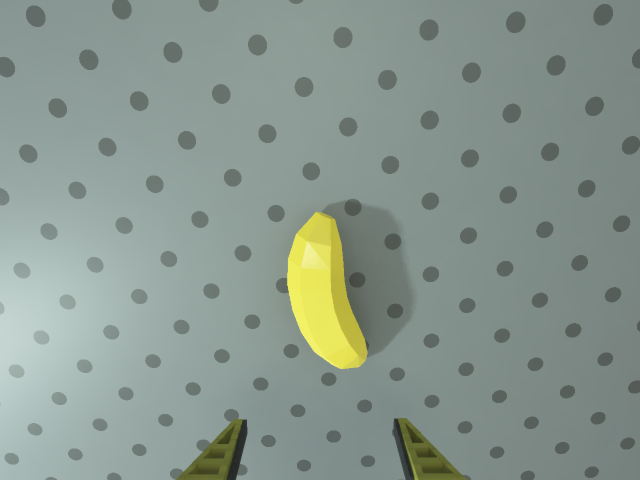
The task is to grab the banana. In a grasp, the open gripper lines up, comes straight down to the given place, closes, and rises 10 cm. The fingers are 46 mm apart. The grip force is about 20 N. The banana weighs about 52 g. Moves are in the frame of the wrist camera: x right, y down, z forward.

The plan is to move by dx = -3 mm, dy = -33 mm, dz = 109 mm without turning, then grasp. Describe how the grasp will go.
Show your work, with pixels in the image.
Open fingertips: [278, 281] and [353, 281]
Their height above the table: 6 mm
Way in: clear.
The fingers overlap it by 23 mm from their tips.
Width at the pads: 33 mm
Once gripped, the pads press on it about 5° from head-on.
Weight: about 52 g
Center of mass: [325, 301], 14 mm horizontally from the middle of where it's gripped
The pads can hold that.
Answer: It's held firmly, and lifts cleanly.

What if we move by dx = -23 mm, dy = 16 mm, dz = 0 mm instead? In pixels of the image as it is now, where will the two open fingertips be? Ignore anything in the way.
[175, 477] and [321, 476]

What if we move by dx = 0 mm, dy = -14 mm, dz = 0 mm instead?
[247, 381] and [393, 381]

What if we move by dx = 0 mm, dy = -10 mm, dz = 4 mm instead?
[249, 388] and [390, 387]

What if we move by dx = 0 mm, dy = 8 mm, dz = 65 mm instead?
[273, 374] and [367, 374]
